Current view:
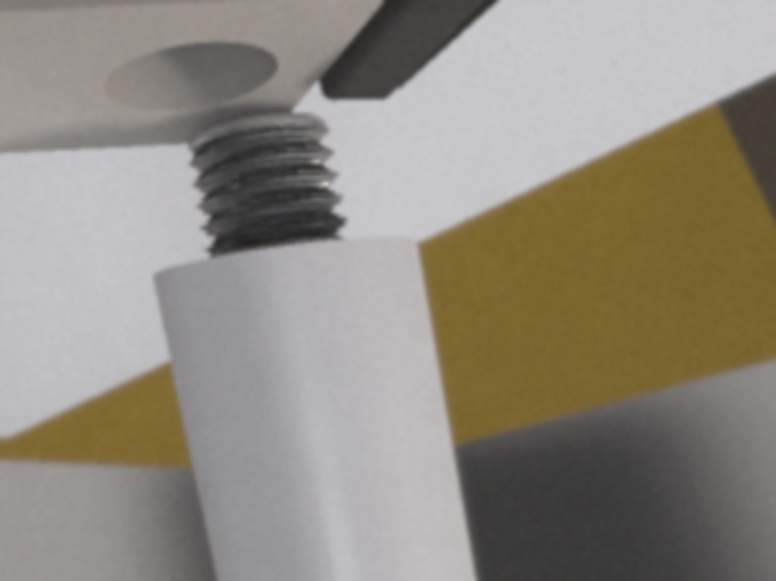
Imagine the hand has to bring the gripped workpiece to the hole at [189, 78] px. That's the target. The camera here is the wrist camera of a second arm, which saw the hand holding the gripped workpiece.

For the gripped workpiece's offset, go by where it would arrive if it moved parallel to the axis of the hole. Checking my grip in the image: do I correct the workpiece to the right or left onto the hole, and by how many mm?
Left, 5.8 mm
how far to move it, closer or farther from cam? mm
closer, 16.3 mm
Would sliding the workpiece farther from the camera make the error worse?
Yes
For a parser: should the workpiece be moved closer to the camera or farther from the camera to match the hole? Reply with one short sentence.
It should be moved closer to the camera.
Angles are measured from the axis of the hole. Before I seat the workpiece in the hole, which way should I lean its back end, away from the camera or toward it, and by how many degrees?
Toward the camera, by 7 degrees.
